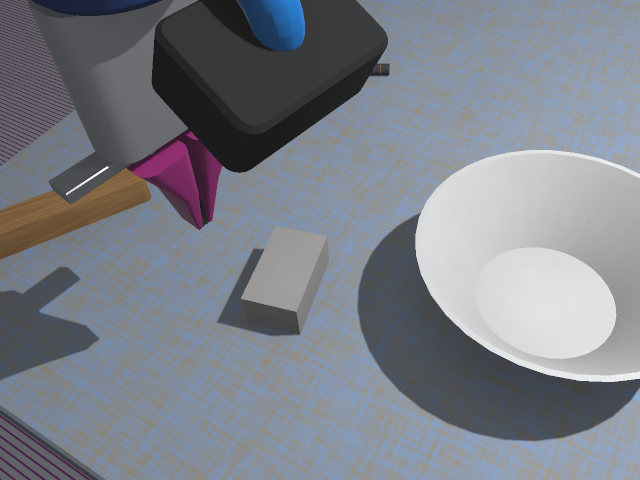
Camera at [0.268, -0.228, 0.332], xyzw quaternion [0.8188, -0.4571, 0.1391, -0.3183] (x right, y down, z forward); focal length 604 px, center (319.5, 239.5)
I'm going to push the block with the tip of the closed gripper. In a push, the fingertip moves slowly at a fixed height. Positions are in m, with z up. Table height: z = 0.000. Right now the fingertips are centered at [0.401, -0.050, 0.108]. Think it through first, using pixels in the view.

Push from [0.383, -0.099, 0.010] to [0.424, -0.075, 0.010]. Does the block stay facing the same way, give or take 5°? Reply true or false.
Center of mass: [287, 278]
Path: [277, 383] to [284, 314]
The line of the push goes through the center of mass.
That leaves almost no lever to turn it.
Answer: true
